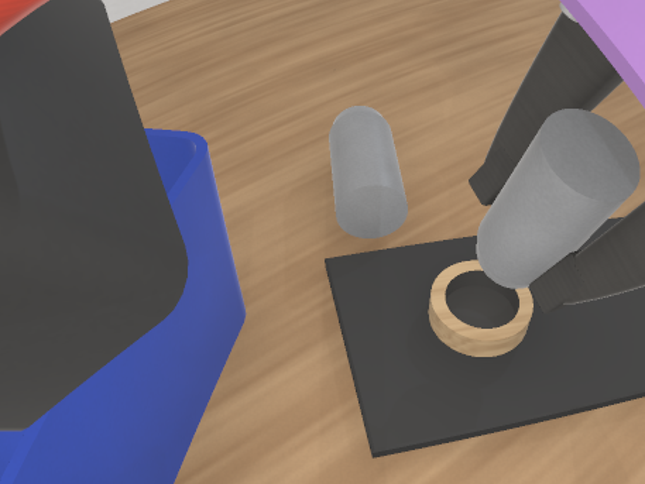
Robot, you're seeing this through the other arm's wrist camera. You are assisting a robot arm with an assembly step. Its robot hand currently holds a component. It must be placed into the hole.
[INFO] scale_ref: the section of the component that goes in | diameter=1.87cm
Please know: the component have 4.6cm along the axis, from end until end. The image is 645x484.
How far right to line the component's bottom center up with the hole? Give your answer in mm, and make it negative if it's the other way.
-4.5
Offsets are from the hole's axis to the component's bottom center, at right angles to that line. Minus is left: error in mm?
4.5 mm
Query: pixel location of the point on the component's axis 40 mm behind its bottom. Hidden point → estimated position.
[578, 170]
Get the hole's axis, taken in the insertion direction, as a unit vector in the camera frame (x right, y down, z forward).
[0.02, 0.57, 0.82]
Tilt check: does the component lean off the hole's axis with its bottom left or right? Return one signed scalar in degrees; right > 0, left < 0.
-13
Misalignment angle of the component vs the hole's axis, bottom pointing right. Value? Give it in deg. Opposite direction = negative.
-13
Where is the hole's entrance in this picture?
[482, 298]
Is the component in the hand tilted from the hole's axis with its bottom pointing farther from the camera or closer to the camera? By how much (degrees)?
Farther, 14°
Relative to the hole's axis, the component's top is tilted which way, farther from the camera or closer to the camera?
Closer
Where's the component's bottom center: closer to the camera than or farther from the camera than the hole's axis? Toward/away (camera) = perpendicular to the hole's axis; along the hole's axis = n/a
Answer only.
Farther
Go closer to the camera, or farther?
Closer.
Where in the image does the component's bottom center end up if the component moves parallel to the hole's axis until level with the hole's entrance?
[501, 291]
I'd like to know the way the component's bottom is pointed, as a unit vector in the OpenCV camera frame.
[-0.12, 0.30, 0.95]
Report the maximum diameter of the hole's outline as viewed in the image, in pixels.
75 px
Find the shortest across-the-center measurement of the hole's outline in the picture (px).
57 px
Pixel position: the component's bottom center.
[510, 256]
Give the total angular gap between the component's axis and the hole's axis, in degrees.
19°
